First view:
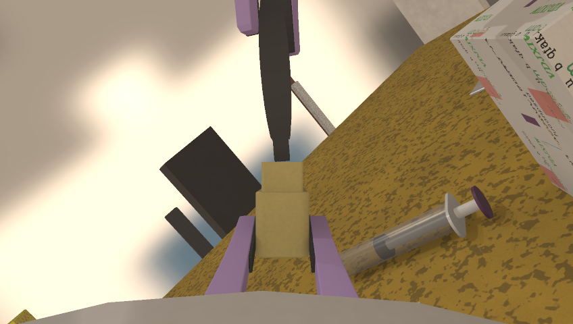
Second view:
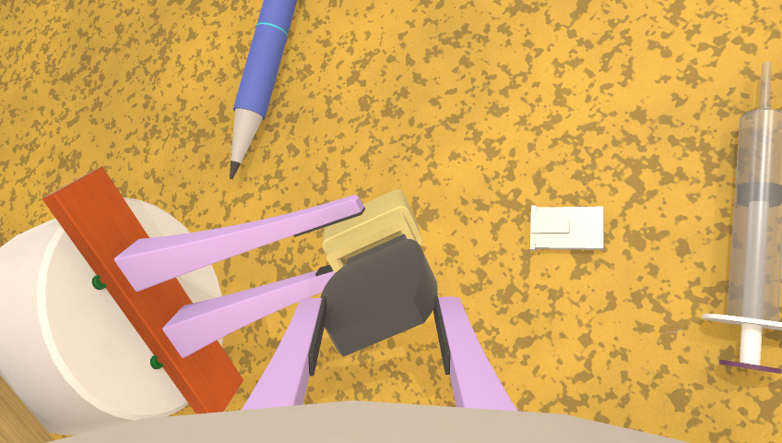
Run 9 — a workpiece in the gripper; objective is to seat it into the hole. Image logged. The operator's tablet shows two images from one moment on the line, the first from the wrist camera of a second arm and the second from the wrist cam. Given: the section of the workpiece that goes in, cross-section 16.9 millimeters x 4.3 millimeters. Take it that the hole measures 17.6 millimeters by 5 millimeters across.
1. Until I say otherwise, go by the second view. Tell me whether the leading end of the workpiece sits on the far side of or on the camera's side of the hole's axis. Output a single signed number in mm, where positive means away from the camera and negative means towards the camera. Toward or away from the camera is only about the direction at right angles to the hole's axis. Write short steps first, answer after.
The second view: tip at [379, 252], hole at [373, 254]
The first view: tip at [282, 161], hole at [282, 162]
Let g be the gap along the axis, d the offset away from the second view's camera, and s the offset to the right in the second view
s ≈ 1.6 mm
In the second view it looks -0.4 mm out along the axis: 0.39 g + 0.92 d - 0.01 s = -0.4
In the first view it looks 0.4 mm out along the axis: 1.0 g + 0.01 d - 0.02 s = 0.4
Solving: g = 0.4 mm, d = -0.6 mm
So: -0.6
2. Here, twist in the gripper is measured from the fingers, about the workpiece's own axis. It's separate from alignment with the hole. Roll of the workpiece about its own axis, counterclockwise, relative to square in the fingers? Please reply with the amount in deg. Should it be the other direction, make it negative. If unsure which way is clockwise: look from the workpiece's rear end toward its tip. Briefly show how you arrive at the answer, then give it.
Across its tip, its midline runs from [352, 264] to [406, 240]
Square in the fingers, that would run from [349, 253] to [409, 252]
So it's rolled about 24° counterclockwise
So: 24
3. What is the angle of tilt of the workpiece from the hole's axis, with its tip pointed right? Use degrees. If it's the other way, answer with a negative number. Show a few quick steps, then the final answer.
Tip at [379, 252]
30 mm back along its center line: [378, 299]
If it were straight, that would be at [385, 306]
The difference has a component of 6.3 px left
At about 4.62 px/mm, that's 6.3 / 4.62 = 1.4 mm
Its rear end leans asin(1.4 / 30) = 3° that way, so its tip points right
So: 3
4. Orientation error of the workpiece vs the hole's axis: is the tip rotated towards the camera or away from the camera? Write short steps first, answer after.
Tip at [379, 252]
30 mm back along its center line: [378, 299]
If it were straight, that would be at [385, 306]
The difference has a component of 7.6 px towards the camera
At about 4.11 px/mm, that's 7.6 / 4.11 = 1.8 mm
Its rear end leans asin(1.8 / 30) = 3° that way, so its tip points away from the camera
So: Away
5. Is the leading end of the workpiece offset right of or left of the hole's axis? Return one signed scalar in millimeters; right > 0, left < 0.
1.6
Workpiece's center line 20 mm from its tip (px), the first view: [277, 92]
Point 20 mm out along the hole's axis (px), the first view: [282, 92]
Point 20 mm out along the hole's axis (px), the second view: [376, 288]
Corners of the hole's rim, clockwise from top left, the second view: [339, 260], [399, 233], [407, 249], [347, 275]
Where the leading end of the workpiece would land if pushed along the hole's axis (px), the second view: [379, 252]
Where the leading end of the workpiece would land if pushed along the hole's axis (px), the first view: [282, 162]
